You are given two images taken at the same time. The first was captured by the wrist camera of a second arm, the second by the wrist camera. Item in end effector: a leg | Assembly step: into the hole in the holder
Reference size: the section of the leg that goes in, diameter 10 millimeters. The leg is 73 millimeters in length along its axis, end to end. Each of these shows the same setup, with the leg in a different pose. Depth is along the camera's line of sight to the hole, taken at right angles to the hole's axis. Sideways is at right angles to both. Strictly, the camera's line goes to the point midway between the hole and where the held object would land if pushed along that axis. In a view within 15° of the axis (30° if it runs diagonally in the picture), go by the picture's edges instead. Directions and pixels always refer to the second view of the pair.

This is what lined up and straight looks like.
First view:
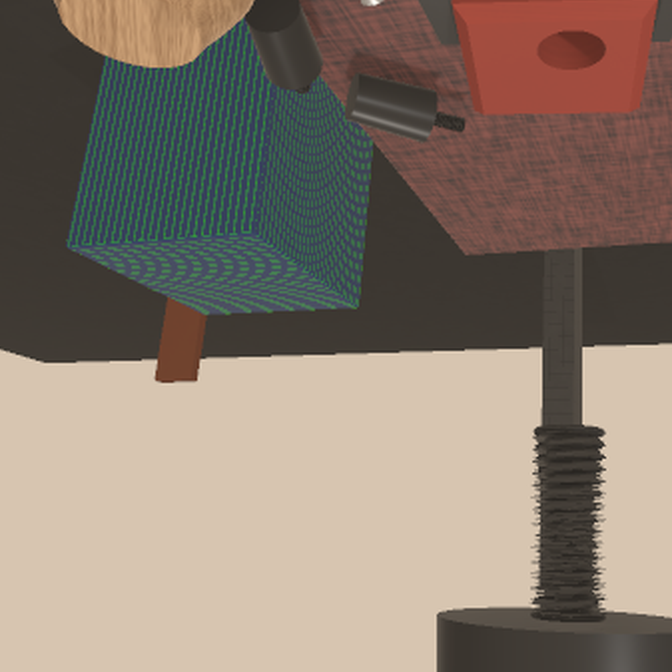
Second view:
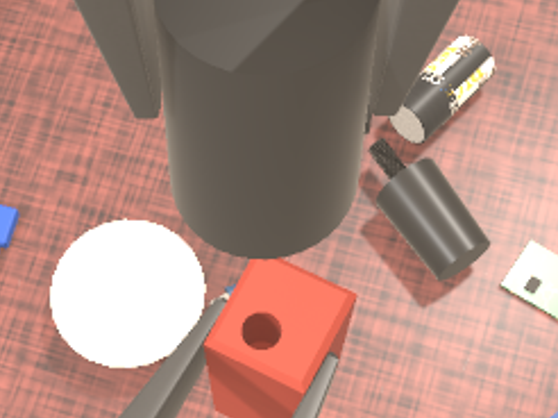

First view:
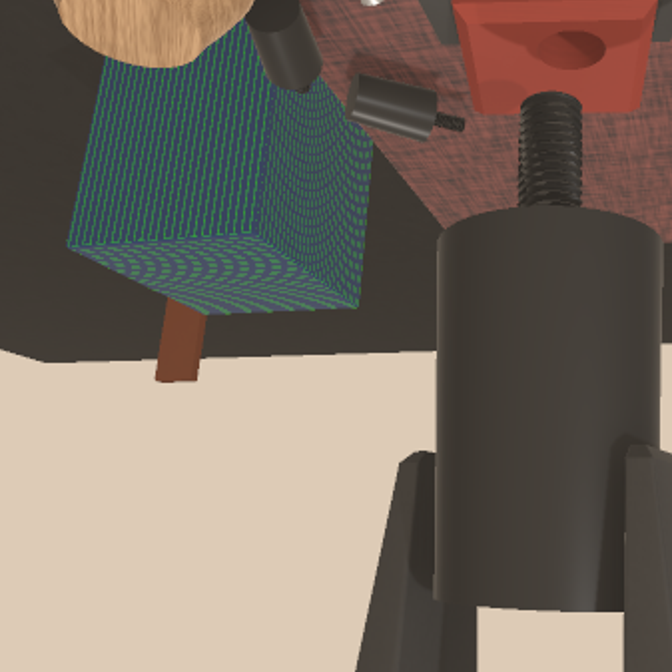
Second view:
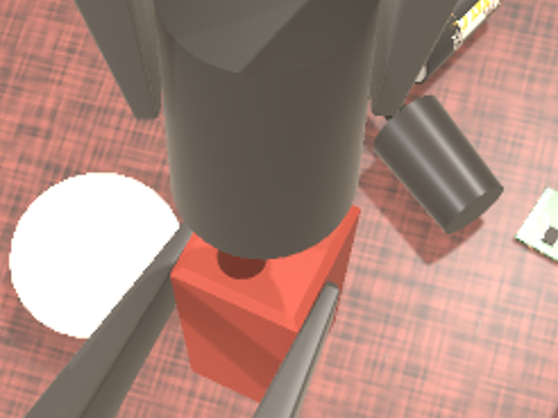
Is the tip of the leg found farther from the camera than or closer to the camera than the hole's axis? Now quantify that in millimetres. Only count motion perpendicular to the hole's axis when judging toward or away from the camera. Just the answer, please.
Farther, 1.6 mm
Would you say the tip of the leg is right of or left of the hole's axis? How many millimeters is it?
Right, 4.3 mm

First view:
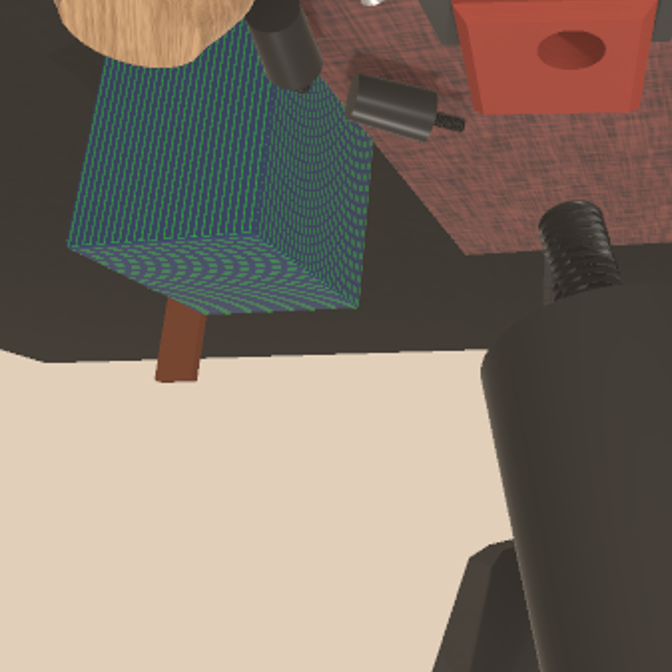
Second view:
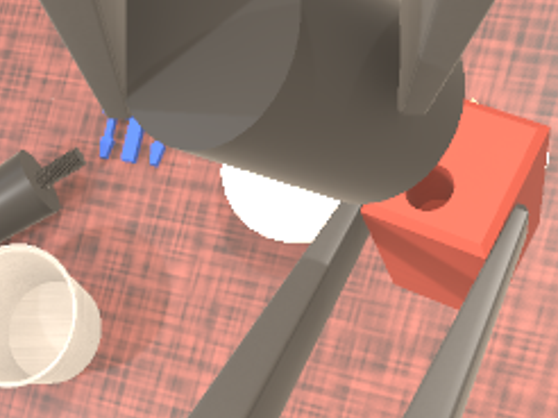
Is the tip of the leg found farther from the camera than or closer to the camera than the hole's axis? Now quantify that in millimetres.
Farther, 1.9 mm
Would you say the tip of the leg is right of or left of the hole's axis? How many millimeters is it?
Right, 1.5 mm

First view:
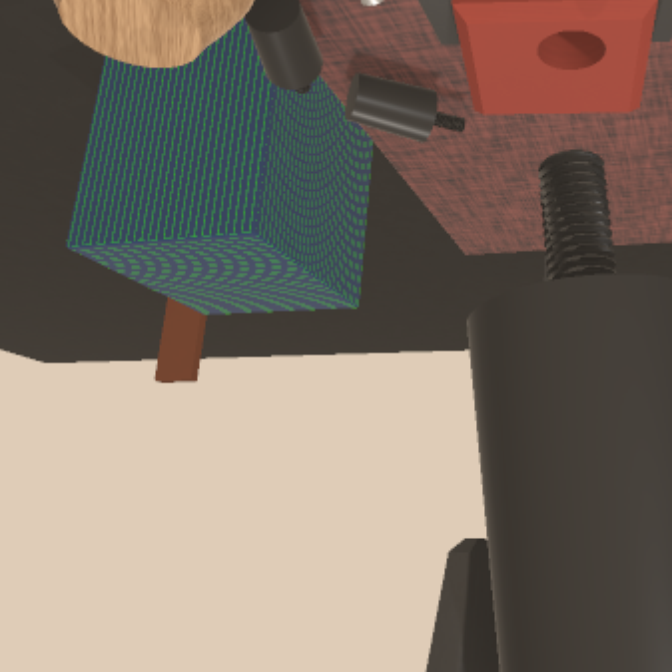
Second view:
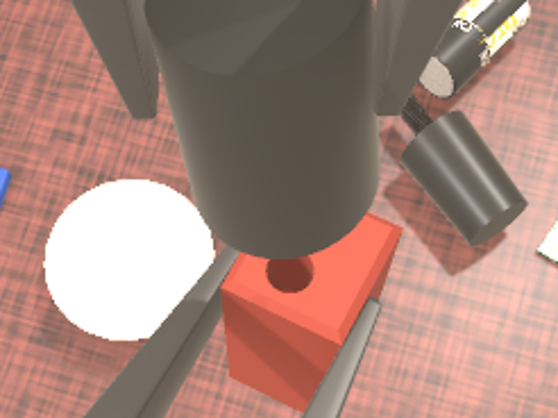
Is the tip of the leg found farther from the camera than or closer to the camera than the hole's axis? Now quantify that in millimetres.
0.0 mm
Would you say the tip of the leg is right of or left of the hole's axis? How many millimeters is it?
0.0 mm

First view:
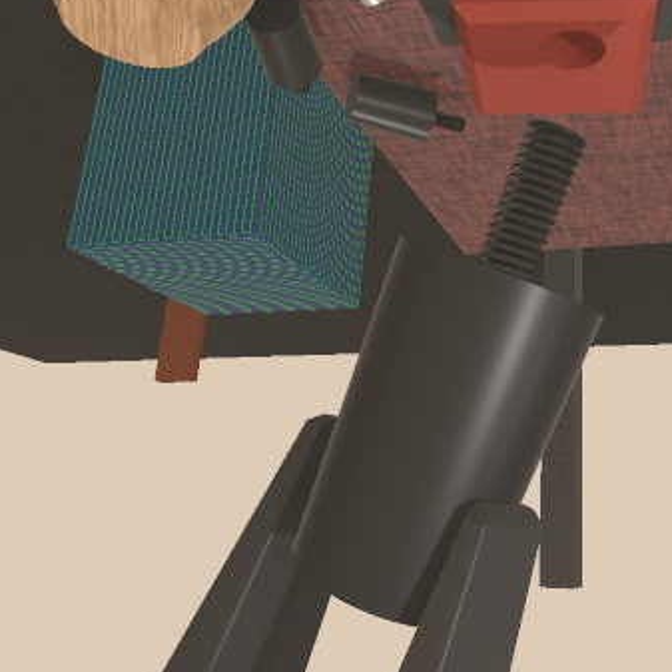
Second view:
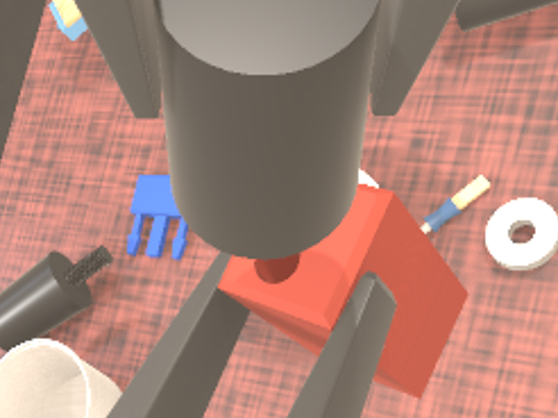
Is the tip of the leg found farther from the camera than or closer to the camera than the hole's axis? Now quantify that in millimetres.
Closer, 1.2 mm
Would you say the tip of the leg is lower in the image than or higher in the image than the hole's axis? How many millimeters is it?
Higher, 2.4 mm

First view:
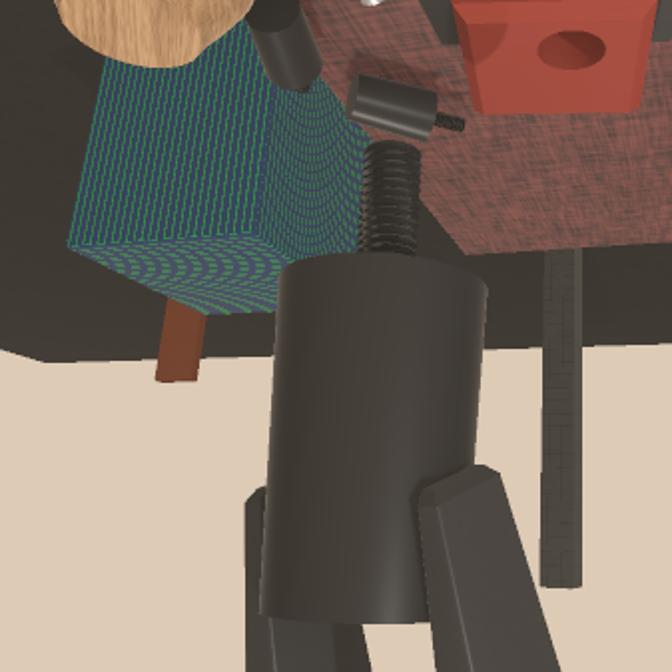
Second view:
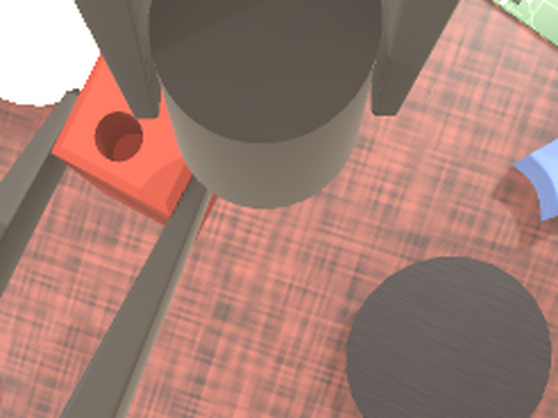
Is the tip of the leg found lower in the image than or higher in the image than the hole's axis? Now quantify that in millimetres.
Lower, 3.3 mm
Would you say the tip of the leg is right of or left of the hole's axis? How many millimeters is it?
Right, 32.0 mm
